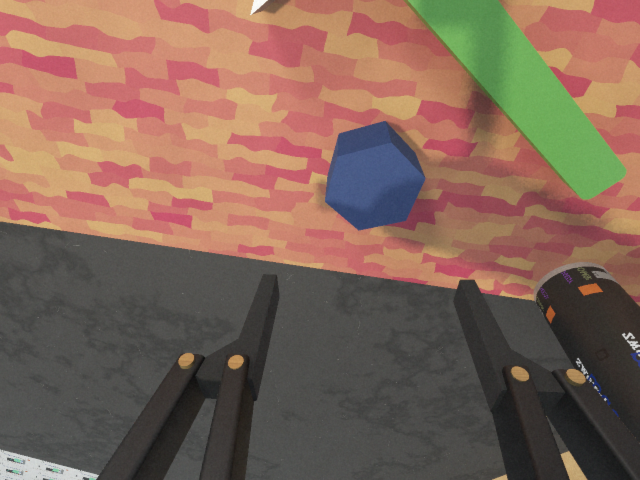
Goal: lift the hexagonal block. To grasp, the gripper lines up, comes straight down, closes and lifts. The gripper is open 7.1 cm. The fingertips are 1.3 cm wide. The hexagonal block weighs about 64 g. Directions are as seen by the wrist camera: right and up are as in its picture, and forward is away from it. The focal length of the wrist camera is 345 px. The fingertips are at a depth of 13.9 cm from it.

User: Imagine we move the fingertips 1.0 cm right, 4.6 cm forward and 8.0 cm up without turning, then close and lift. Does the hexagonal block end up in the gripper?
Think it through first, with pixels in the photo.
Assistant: Open fingertips: (306, 126) and (439, 126)
Their height above the table: 1.9 cm
Way in: clear.
The fingers overlap it by 1.6 cm from their tips.
They only catch its edge, so the first finger pushes it aside.
Answer: No.

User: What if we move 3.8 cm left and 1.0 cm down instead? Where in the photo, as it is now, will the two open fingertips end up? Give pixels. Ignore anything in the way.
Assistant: (185, 310) and (360, 316)

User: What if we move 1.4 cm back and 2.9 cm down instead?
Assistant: (273, 371) and (471, 379)

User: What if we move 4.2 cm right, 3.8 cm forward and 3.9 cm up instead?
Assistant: (368, 200) and (509, 202)

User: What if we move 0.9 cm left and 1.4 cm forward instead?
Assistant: (262, 281) and (422, 286)
